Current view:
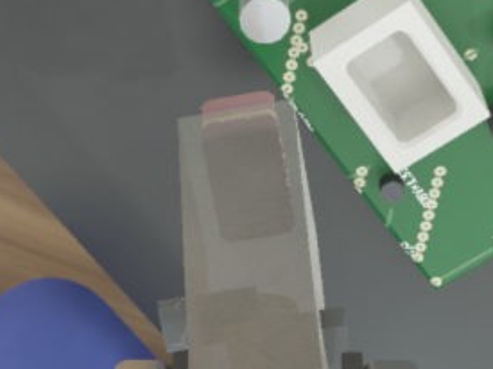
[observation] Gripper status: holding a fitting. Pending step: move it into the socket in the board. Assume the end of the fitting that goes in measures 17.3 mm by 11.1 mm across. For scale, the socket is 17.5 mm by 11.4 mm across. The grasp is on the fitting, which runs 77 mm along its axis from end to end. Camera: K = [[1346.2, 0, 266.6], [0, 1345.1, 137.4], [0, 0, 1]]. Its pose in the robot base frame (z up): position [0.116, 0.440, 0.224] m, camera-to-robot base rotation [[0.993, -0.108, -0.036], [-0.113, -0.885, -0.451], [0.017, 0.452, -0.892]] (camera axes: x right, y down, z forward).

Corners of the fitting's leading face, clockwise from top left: (202, 101), (271, 89), (287, 184), (221, 195)
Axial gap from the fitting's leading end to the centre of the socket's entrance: 6 mm
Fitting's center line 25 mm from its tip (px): (252, 221)
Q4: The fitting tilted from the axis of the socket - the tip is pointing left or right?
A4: Left
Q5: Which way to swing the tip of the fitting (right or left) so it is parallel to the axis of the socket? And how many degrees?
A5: 2.0° right
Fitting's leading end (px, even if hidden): (245, 143)
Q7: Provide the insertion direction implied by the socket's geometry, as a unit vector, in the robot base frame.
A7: [0.00, 0.00, -1.00]
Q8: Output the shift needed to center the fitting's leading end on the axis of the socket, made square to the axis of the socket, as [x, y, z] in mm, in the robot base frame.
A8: [25.2, 3.1, 0.0]
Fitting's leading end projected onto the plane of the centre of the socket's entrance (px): (245, 125)
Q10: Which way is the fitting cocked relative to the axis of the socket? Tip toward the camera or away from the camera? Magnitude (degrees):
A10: 1.2° away
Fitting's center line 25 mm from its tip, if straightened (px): (246, 225)
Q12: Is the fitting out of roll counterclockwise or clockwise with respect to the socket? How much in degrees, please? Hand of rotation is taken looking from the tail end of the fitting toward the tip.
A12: 25.9° clockwise
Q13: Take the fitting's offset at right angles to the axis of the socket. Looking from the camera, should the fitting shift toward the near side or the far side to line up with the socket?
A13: Near side
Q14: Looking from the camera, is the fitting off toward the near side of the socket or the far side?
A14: Far side
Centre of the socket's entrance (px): (402, 89)
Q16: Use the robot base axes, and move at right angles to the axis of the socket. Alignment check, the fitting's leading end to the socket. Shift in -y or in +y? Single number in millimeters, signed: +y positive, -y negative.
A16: 3
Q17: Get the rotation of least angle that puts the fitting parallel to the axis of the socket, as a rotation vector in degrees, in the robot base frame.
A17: [1, -2, 0]
